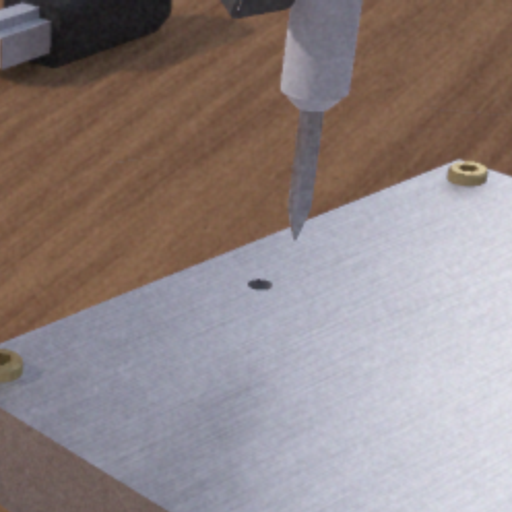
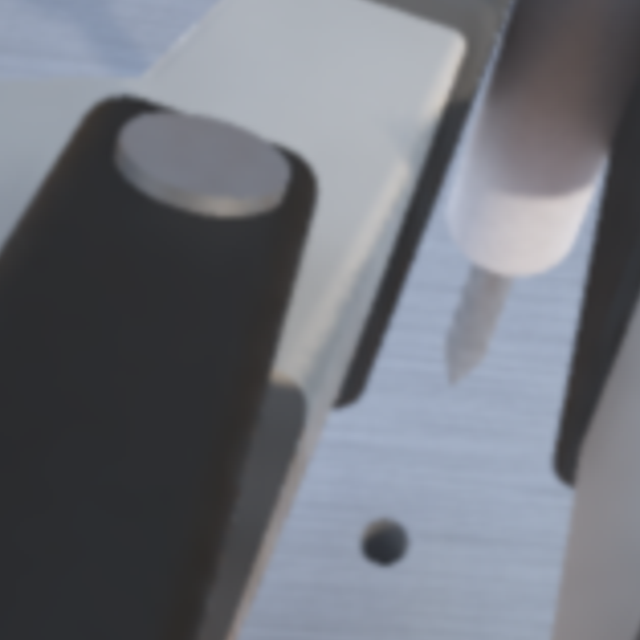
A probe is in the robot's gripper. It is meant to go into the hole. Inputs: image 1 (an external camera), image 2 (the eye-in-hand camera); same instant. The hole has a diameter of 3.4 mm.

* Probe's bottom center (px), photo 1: (294, 239)
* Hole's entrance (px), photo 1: (260, 284)
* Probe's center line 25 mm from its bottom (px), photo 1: (320, 44)
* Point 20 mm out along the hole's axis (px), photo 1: (275, 142)
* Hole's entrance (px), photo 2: (384, 542)
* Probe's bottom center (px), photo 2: (452, 383)
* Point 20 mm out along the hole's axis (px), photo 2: (445, 390)
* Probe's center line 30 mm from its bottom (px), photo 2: (549, 115)
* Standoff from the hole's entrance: 9.6 mm
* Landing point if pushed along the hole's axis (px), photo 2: (424, 453)
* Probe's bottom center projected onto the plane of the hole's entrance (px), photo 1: (287, 307)
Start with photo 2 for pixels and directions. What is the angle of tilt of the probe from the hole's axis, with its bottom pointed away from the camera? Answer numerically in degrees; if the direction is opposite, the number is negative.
0
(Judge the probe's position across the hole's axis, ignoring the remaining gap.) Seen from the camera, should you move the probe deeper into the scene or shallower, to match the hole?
Shallower
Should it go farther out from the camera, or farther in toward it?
Farther in toward the camera, 7.1 mm.
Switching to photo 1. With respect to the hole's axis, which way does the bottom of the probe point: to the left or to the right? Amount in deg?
Left, 1°
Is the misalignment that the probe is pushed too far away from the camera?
No
